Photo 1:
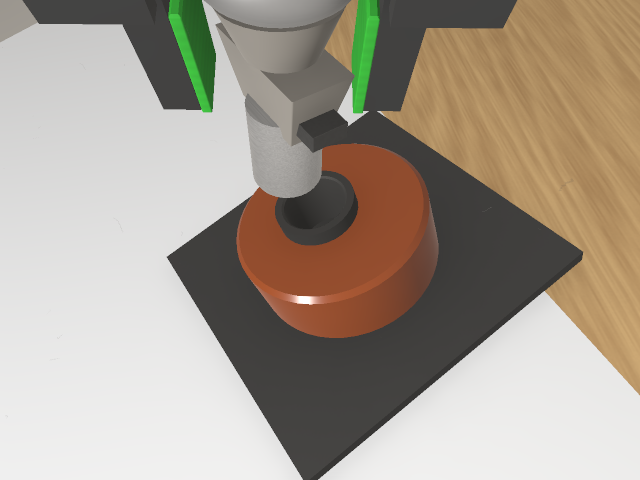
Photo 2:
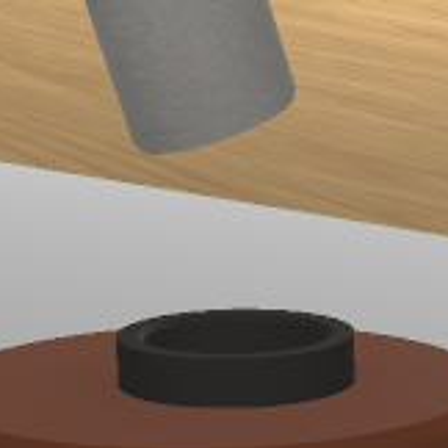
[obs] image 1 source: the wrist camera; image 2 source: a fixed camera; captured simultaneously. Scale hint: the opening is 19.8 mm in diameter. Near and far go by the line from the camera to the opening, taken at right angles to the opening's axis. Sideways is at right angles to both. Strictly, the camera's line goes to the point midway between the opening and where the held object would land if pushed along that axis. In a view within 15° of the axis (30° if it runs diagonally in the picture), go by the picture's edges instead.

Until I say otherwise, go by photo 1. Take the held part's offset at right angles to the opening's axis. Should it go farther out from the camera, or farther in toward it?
Farther out from the camera, 6.6 mm.

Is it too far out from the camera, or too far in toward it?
Too far in toward the camera, 6.6 mm.

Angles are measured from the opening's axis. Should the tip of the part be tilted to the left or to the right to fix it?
The tip should be tilted to the right.

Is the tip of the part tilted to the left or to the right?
The tip is tilted to the left.

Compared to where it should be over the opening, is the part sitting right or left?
left

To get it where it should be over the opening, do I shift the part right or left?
right
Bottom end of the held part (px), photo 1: (287, 173)
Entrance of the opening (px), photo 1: (313, 201)
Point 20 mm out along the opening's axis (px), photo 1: (292, 156)
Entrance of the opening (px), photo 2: (235, 332)
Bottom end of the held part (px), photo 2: (216, 121)
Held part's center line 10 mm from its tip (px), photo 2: (186, 31)
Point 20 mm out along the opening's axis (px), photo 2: (231, 142)
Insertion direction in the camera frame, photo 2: [0.02, 0.93, 0.36]
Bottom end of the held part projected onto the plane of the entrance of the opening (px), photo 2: (220, 319)
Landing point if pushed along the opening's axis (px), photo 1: (311, 220)
